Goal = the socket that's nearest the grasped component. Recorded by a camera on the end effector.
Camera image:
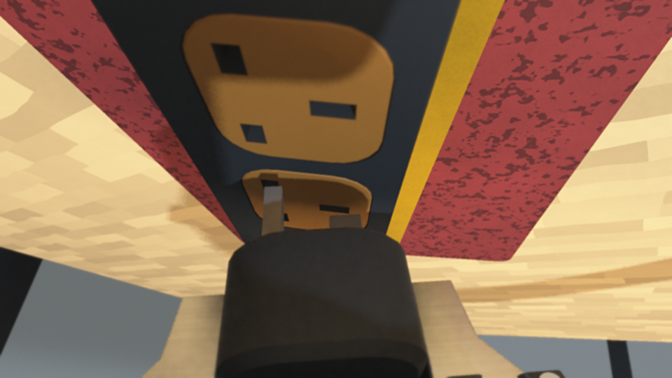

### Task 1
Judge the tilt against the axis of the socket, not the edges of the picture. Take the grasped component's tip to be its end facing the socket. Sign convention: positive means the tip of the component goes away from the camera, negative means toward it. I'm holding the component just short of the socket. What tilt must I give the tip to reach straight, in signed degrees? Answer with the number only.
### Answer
-18

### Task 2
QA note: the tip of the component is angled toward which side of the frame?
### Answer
Left

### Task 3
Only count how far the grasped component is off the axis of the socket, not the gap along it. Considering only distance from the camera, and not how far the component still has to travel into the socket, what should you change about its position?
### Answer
Move it farther from the camera

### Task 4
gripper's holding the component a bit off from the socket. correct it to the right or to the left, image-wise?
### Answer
to the left

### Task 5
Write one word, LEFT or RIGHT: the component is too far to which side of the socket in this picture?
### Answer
RIGHT
